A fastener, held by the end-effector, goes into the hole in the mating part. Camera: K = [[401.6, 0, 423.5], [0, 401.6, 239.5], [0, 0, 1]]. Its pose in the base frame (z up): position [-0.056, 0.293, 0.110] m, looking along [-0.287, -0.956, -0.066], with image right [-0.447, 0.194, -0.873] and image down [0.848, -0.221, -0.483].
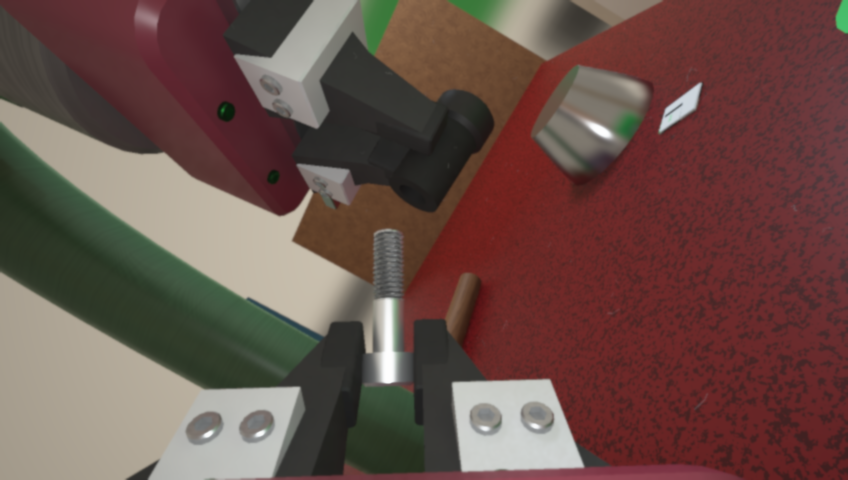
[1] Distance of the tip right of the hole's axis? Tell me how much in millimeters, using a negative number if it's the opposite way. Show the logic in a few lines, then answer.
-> Tip at [388, 234], hole at [412, 195]
Gap along the axis ≈ 13.7 mm
Pushed straight in, it lands at [415, 193]
Its miss has a component of 1.5 px right
Scale that way ≈ 3.62 px/mm
Offset = 1.5 / 3.62 = 0.4 mm
So: 0.4

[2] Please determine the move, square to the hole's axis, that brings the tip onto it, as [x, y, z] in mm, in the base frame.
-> [0.0, -1.8, 0.5]

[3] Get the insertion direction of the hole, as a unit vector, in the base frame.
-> [-1.00, 0.00, -0.07]

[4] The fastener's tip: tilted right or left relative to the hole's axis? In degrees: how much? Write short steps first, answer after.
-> Tip at [388, 234]
30 mm back along its center line: [388, 351]
If it were straight, that would be at [322, 333]
The difference has a component of 63.8 px right
At about 4.12 px/mm, that's 63.8 / 4.12 = 15.5 mm
Its back end leans asin(15.5 / 30) = 31° that way, so its tip points left
So: left, 31 deg

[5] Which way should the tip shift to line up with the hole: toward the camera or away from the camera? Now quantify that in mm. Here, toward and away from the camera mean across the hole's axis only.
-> away, 1.8 mm

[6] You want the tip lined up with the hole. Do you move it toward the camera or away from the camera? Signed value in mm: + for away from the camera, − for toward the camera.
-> 1.8

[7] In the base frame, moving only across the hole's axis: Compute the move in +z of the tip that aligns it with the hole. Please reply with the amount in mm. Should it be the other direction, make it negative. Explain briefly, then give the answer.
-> Move right ≈ -0.4 mm, along [0.07, -0.04, -1.00]
Move away from the camera ≈ 1.8 mm, along [0.00, -1.00, 0.04]
z: -0.4 × -1.0 + 1.8 × 0.04 = 0.5 mm
So: 0.5

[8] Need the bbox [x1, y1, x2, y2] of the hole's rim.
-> [399, 185, 425, 204]

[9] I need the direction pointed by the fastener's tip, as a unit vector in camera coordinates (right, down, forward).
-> [-0.03, -0.94, 0.33]

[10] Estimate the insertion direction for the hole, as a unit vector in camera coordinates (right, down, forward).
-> [0.51, -0.81, 0.29]
